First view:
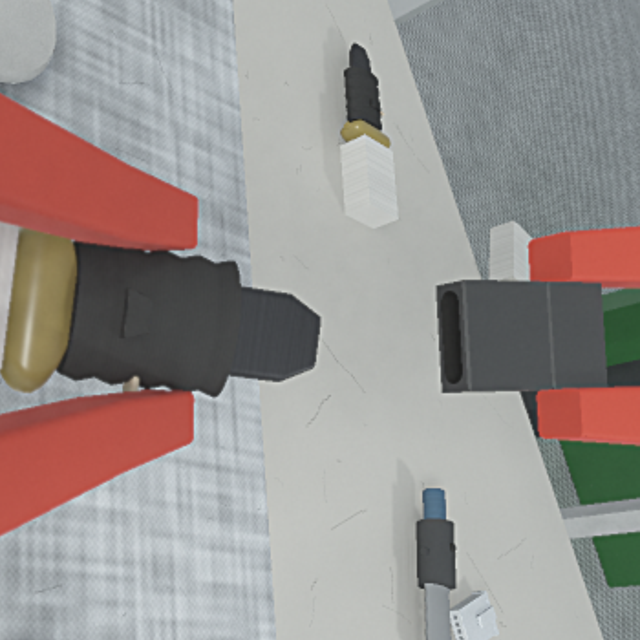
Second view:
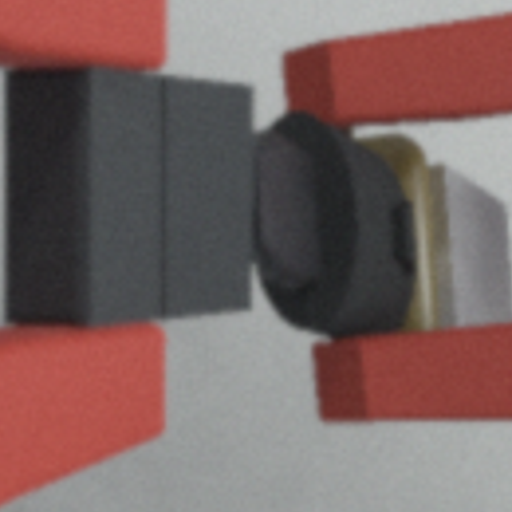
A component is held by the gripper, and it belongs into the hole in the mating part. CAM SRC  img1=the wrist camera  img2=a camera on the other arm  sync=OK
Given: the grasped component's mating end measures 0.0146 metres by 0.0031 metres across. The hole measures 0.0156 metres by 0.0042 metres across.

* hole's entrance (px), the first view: [451, 337]
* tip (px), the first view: [315, 342]
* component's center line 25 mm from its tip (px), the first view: [175, 322]
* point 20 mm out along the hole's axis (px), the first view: [352, 337]
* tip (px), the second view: [249, 195]
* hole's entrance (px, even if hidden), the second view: [215, 197]
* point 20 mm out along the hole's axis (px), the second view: [303, 197]
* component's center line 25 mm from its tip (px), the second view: [324, 229]
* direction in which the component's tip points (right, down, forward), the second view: [-0.43, -0.12, -0.89]
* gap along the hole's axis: 22.6 mm
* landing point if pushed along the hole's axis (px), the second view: [147, 195]
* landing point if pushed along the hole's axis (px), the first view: [425, 341]
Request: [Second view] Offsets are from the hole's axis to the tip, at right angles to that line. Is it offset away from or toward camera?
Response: Away
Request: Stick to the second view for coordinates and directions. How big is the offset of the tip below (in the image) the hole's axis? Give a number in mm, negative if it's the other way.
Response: -0.2
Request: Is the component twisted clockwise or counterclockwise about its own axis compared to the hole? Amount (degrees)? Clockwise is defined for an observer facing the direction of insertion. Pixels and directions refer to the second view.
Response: clockwise, 7°
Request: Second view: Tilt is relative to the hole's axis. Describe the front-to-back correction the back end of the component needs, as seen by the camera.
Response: Leaning toward the camera
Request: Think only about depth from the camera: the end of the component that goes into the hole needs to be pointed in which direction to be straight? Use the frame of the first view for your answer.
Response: Away from the camera
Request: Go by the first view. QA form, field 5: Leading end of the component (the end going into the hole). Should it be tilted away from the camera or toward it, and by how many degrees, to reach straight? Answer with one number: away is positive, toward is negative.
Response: 5°
